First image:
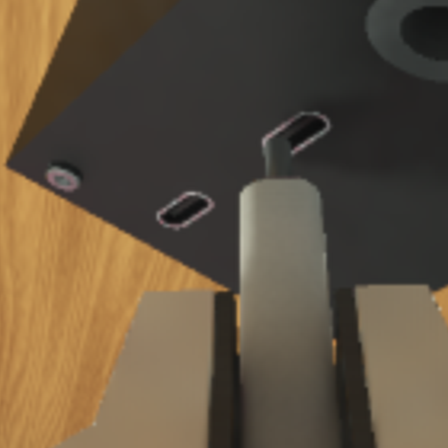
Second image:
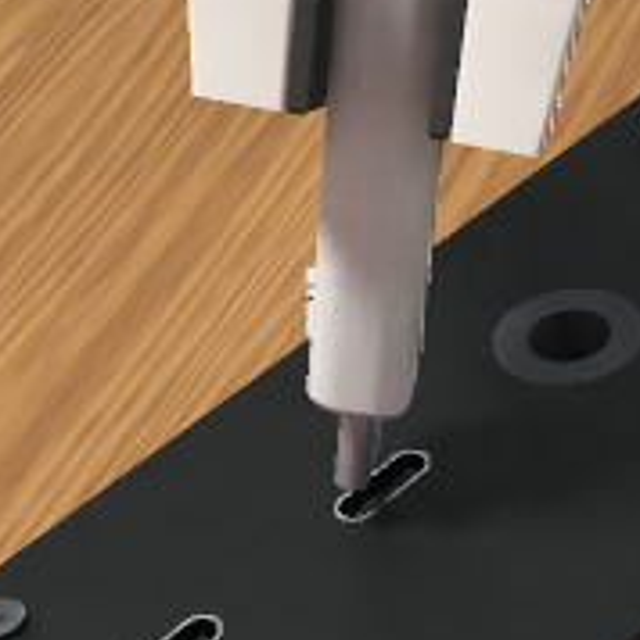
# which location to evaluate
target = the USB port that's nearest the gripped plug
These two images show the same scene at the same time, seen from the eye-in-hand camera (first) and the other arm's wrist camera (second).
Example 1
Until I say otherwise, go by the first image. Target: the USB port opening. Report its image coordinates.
(295, 133)
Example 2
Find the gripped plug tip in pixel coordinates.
(278, 167)
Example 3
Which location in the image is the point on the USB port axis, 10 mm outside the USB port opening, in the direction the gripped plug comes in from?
(274, 221)
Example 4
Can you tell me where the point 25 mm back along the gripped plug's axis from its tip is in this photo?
(288, 389)
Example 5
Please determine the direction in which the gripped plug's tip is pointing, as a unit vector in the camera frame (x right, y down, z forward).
[0.03, -0.53, 0.85]
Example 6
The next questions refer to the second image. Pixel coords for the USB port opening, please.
(382, 485)
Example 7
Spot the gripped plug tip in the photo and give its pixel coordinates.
(357, 465)
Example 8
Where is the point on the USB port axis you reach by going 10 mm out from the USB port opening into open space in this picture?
(355, 381)
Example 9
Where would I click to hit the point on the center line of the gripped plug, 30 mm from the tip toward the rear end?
(390, 71)
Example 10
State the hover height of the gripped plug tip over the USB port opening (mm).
3.2 mm
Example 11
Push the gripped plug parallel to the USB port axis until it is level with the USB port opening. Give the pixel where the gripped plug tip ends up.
(366, 497)
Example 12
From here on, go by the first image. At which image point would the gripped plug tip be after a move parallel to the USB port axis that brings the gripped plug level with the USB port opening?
(285, 140)
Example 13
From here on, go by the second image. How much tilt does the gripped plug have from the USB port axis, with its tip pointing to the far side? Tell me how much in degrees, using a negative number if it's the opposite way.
-8
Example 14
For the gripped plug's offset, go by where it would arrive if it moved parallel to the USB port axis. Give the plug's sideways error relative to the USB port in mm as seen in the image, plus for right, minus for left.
-1.5 mm
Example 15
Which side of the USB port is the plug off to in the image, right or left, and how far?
Left, 1.5 mm
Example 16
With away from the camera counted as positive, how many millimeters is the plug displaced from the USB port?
-1.0 mm
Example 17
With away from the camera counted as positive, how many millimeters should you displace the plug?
1.0 mm
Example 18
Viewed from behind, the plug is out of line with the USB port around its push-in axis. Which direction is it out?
Counterclockwise
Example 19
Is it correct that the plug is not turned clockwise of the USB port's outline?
Yes
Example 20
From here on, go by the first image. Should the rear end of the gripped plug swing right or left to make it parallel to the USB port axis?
left
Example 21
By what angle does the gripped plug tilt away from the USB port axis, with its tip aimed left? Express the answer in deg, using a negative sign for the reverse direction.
12
